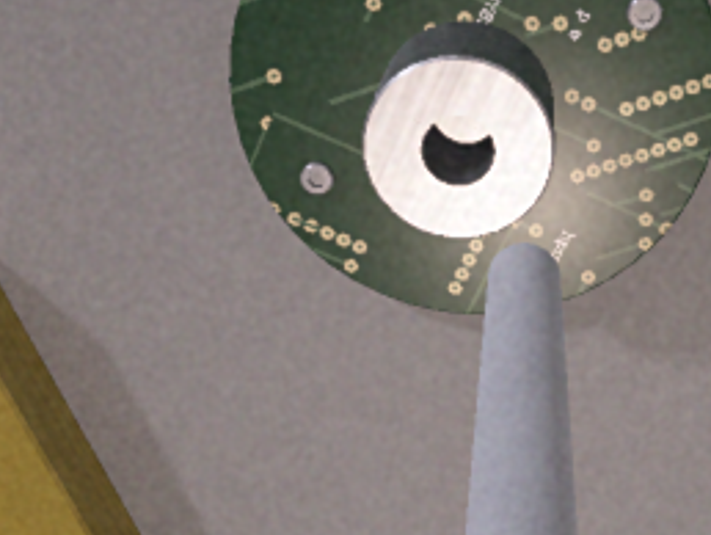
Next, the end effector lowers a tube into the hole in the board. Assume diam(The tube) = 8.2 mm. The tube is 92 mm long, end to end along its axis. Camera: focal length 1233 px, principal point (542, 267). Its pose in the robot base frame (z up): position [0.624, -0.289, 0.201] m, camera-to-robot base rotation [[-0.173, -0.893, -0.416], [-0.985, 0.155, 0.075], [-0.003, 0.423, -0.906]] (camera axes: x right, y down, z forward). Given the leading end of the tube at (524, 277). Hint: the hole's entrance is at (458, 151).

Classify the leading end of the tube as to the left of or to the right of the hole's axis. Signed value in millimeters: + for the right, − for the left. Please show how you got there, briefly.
Tip at (524, 277), hole at (458, 151)
Gap along the axis ≈ 7.8 mm
Pushed straight in, it lands at (525, 248)
Its miss has a component of 77.2 px to the right
Scale that way ≈ 8.58 px/mm
Offset = 77.2 / 8.58 = 9.0 mm
Answer: +9.0
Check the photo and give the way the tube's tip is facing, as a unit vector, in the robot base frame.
[-0.08, 0.03, -1.00]
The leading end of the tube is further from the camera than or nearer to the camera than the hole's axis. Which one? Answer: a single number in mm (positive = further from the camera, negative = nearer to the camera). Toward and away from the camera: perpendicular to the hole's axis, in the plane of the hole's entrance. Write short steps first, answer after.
Tip at (524, 277), hole at (458, 151)
Gap along the axis ≈ 7.8 mm
Pushed straight in, it lands at (525, 248)
Its miss has a component of 89.8 px further from the camera
Scale that way ≈ 7.96 px/mm
Offset = 89.8 / 7.96 = 11.3 mm
Answer: +11.3
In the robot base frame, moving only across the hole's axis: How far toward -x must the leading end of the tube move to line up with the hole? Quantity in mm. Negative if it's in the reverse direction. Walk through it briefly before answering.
Move to the right ≈ -9.0 mm, along [-0.28, -0.96, 0.00]
Move further from the camera ≈ -11.3 mm, along [-0.96, 0.28, 0.00]
x: -9.0 × -0.28 + -11.3 × -0.96 = 13.4 mm
Answer: -13.4
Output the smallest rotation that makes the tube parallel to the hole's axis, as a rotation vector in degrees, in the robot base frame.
[-2, -4, 0]
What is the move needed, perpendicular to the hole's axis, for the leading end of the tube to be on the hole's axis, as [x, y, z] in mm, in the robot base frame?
[13.4, 5.4, 0.0]
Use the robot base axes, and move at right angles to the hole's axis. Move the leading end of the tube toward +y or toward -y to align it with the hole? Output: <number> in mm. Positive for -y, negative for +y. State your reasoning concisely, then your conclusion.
Move to the right ≈ -9.0 mm, along [-0.28, -0.96, 0.00]
Move further from the camera ≈ -11.3 mm, along [-0.96, 0.28, 0.00]
y: -9.0 × -0.96 + -11.3 × 0.28 = 5.5 mm
Answer: -5.5
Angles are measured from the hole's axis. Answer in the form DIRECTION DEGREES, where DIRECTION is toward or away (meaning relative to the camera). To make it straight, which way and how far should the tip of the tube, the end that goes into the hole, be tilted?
toward 5
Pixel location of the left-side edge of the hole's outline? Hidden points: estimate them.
(420, 147)
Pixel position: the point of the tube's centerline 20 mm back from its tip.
(523, 350)
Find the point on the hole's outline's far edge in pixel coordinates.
(454, 186)
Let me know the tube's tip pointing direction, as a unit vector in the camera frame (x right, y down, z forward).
[-0.01, -0.35, 0.94]
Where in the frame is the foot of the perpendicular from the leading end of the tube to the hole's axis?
(453, 175)
